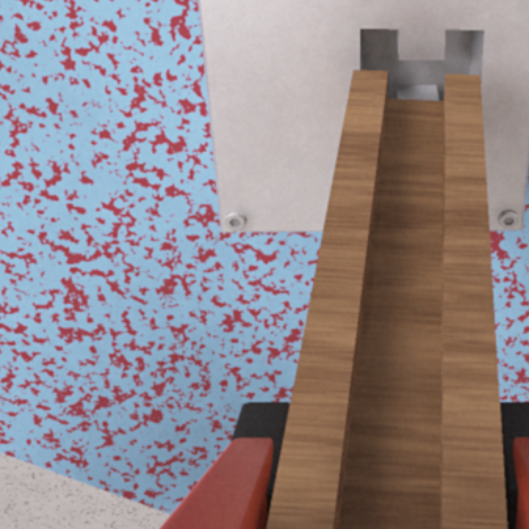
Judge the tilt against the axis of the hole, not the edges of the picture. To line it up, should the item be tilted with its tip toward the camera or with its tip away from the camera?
Tilt it 16° with its tip away from the camera.
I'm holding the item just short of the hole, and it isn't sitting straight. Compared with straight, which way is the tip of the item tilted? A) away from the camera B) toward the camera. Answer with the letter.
B
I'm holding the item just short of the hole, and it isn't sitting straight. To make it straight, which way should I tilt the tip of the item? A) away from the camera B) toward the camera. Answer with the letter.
A
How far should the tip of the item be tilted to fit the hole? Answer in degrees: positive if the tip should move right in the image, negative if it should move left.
-6°
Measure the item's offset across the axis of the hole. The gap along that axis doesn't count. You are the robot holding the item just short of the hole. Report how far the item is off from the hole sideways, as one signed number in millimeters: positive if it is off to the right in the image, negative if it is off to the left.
-3 mm
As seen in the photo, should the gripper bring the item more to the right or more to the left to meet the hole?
It should bring it more to the right.
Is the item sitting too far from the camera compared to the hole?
Yes
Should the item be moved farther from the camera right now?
No
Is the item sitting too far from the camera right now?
Yes
